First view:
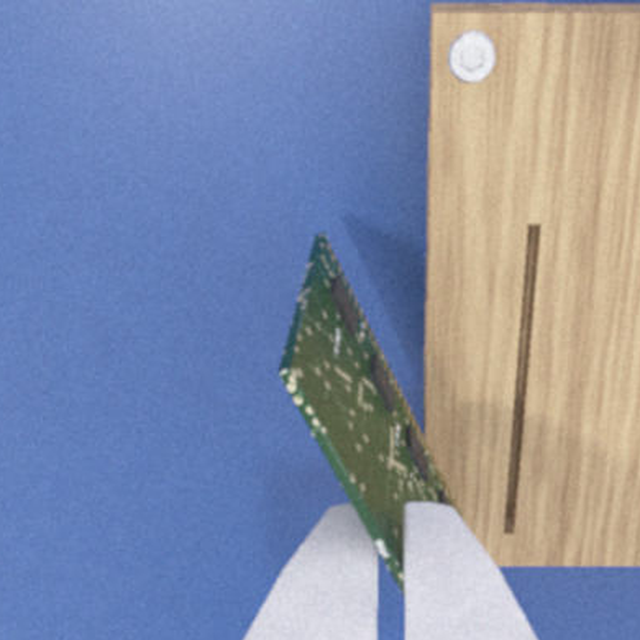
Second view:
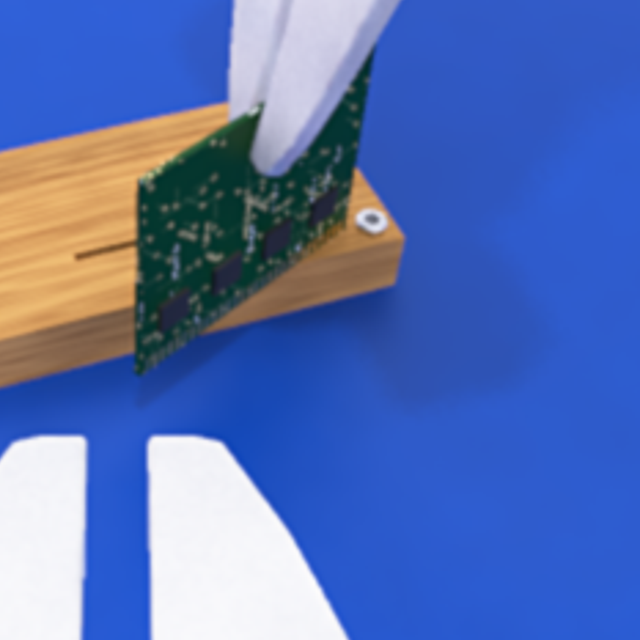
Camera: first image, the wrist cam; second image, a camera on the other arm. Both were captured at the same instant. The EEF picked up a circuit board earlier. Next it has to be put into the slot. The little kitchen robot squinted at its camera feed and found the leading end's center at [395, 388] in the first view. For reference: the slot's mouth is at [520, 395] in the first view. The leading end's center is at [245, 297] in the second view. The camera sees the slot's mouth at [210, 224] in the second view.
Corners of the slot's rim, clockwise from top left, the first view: [527, 226], [541, 226], [514, 532], [503, 532]
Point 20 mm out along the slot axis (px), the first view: [534, 454]
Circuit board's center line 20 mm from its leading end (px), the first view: [394, 447]
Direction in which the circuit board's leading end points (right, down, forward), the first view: [0.01, -0.54, 0.84]
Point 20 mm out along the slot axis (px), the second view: [216, 153]
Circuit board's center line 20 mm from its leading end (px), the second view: [252, 225]
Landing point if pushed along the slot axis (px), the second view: [245, 297]
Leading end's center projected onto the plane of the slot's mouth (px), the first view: [395, 388]

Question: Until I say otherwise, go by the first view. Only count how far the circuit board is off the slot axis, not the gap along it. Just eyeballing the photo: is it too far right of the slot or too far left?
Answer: It's too far left.

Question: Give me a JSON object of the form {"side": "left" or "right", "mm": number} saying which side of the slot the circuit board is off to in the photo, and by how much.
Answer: {"side": "left", "mm": 21}

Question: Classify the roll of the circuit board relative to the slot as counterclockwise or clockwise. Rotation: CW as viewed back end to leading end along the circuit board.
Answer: Counterclockwise

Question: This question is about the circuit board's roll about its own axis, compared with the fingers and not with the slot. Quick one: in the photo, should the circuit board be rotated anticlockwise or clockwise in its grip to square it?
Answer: It should be rotated clockwise in its grip.

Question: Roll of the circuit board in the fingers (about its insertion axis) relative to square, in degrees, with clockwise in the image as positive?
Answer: -24°

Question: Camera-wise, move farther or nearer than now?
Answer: Farther

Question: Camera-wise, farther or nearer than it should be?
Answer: Nearer

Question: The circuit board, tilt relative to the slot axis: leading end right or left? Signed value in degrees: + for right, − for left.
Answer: 0
